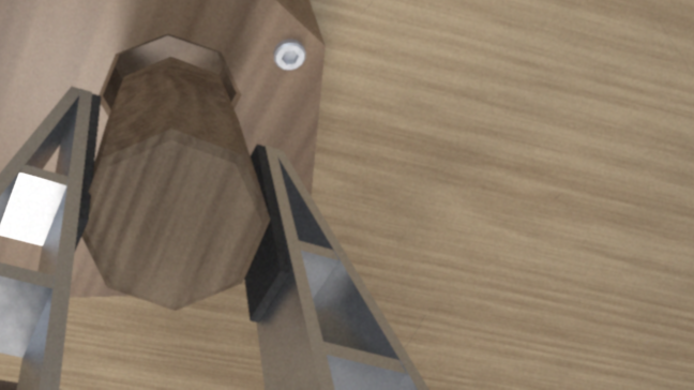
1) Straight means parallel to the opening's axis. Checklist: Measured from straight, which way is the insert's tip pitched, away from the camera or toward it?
The tip is pitched 20° away from the camera.
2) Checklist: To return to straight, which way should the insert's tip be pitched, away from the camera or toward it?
The tip should be pitched 20° toward the camera.
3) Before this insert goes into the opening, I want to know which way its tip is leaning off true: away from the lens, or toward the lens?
Away from the lens
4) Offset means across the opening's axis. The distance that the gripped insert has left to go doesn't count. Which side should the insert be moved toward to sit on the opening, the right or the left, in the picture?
left
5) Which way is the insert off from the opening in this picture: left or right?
right
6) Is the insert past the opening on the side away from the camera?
No
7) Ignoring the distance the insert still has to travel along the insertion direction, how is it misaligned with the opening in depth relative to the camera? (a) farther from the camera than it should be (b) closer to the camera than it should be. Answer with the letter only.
b
